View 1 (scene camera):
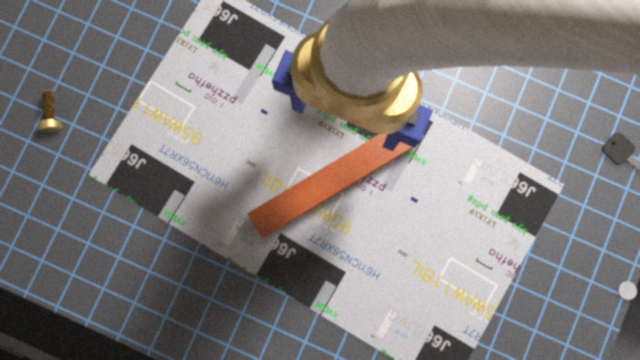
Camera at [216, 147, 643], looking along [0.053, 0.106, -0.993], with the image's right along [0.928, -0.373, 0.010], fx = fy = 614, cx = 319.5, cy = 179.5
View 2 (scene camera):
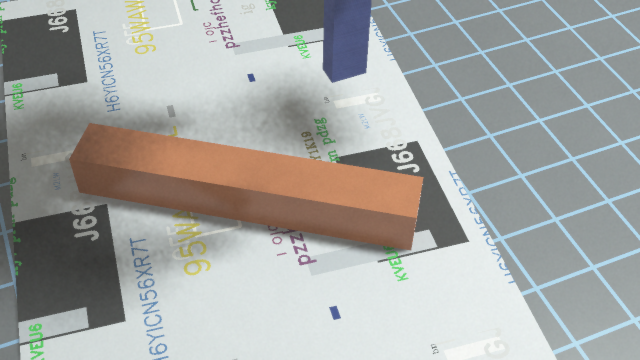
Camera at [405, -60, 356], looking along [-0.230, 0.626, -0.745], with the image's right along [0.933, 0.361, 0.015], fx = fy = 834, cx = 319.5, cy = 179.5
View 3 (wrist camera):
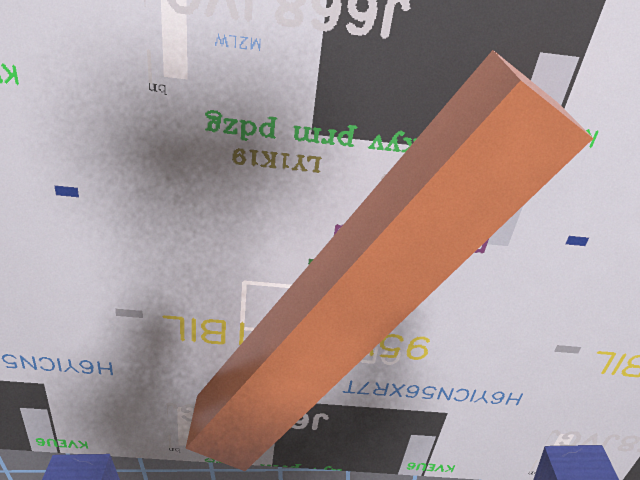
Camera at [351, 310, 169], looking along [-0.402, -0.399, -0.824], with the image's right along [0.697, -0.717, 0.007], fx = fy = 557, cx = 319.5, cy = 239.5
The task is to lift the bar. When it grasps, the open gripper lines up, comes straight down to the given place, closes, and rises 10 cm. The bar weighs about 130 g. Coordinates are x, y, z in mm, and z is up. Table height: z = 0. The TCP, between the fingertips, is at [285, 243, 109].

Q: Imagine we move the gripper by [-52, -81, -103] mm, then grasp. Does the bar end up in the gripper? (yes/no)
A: no

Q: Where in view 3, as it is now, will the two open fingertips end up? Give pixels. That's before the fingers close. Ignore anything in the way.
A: [282, 386] and [459, 383]

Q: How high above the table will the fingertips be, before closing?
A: 7 mm

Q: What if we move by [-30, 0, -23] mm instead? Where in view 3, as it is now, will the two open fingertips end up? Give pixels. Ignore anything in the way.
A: [80, 442] and [397, 436]
